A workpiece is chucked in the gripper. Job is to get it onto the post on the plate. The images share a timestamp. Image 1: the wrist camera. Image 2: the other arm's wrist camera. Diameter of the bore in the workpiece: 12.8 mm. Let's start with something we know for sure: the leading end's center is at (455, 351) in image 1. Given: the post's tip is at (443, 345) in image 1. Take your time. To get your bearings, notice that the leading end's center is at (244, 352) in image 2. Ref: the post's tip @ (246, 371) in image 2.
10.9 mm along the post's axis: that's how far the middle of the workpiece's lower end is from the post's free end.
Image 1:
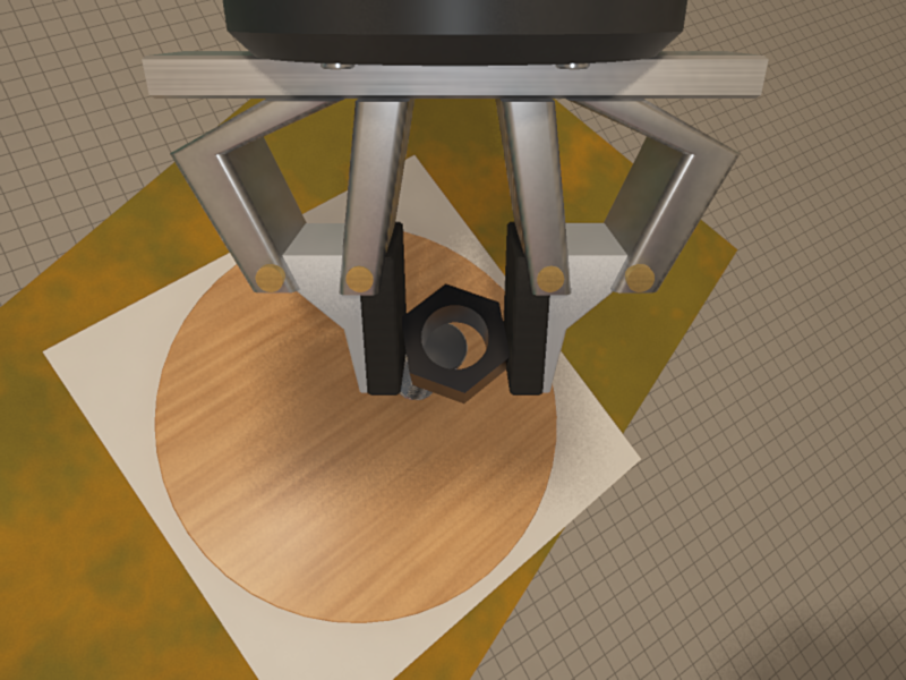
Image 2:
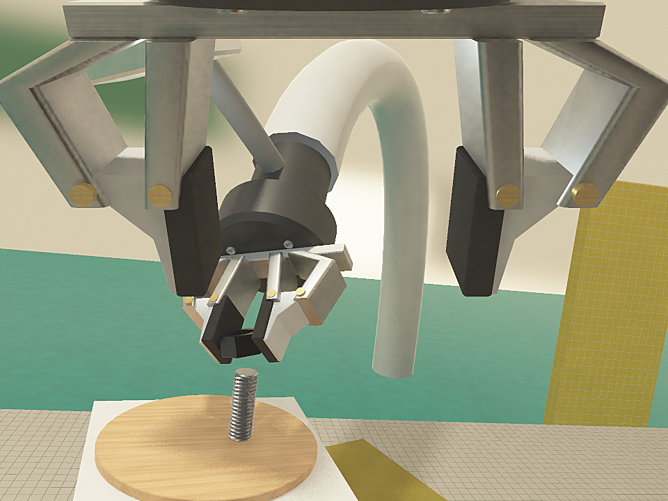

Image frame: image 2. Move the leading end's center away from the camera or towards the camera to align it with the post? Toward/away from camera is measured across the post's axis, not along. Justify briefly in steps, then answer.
Image 2: leading end at (244, 352), post at (246, 371)
Image 1: leading end at (455, 351), post at (443, 345)
Let g be the gap along the axis, d the offset away from image 2's camera, and s the offset to the right in image 2
s ≈ -1.9 mm
In image 2 it looks 8.9 mm out along the axis: 0.94 g + 0.35 d = 8.9
In image 1 it looks 2.7 mm across the axis (right is positive): -0.89 d + 0.45 s = 2.7
Solving: g = 11.0 mm, d = -4.0 mm
=> Away
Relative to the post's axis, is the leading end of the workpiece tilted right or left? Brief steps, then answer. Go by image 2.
Leading end at (244, 352)
10 mm back along its center line: (242, 332)
If it were straight, that would be at (246, 333)
The difference has a component of 4.5 px left
At about 2.09 px/mm, that's 4.5 / 2.09 = 2.2 mm
Its tail end leans asin(2.2 / 10) = 13° that way, so its leading end points right
=> Right
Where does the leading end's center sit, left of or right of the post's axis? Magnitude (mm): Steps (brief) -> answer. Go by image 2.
Leading end at (244, 352), post at (246, 371)
Gap along the axis ≈ 10.9 mm
Pushed straight on, it lands at (242, 374)
Its miss has a component of 3.8 px left
Scale that way ≈ 2.05 px/mm
Offset = 3.8 / 2.05 = 1.9 mm
=> 1.9 mm left
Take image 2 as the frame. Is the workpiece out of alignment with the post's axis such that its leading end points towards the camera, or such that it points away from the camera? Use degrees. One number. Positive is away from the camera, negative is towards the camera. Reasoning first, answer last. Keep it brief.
Leading end at (244, 352)
10 mm back along its center line: (242, 332)
If it were straight, that would be at (246, 333)
The difference has a component of 0.7 px away from the camera
At about 0.6 px/mm, that's 0.7 / 0.6 = 1.2 mm
Its tail end leans asin(1.2 / 10) = 7° that way, so its leading end points towards the camera
=> -7
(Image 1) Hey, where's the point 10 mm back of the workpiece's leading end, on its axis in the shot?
(455, 337)
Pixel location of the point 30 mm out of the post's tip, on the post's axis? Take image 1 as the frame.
(480, 300)
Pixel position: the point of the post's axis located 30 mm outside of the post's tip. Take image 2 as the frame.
(252, 313)
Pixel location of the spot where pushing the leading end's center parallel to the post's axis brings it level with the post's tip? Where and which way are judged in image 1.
(443, 364)
